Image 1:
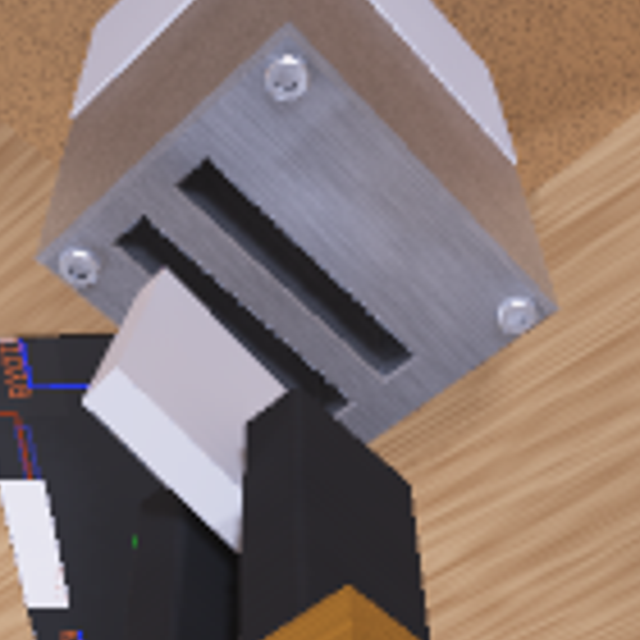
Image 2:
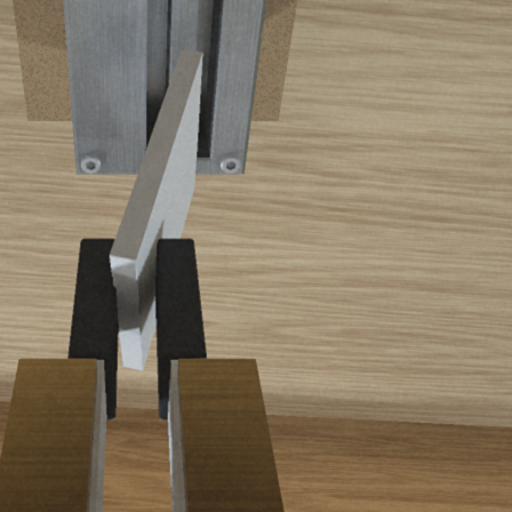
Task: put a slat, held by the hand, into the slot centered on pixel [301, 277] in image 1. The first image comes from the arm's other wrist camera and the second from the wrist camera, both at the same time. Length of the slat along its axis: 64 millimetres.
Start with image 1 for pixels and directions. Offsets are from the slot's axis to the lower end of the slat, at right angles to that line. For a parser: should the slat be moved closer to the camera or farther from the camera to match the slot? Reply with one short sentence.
It should be moved closer to the camera.

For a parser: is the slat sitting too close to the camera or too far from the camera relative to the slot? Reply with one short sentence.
It is too far from the camera.

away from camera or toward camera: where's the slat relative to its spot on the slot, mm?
away from camera, 5 mm

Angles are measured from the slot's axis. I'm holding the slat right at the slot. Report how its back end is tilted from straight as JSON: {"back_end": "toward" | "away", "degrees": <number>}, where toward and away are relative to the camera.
{"back_end": "toward", "degrees": 21.5}

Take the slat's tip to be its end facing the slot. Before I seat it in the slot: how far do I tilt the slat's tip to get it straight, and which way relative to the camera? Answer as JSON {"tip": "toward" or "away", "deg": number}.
{"tip": "toward", "deg": 21.5}

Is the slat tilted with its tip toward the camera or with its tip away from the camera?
It's tilted 21.5° with its tip away from the camera.

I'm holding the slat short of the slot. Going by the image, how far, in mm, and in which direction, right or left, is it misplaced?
6 mm, left

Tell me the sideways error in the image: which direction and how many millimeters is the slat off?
Left, 6 mm
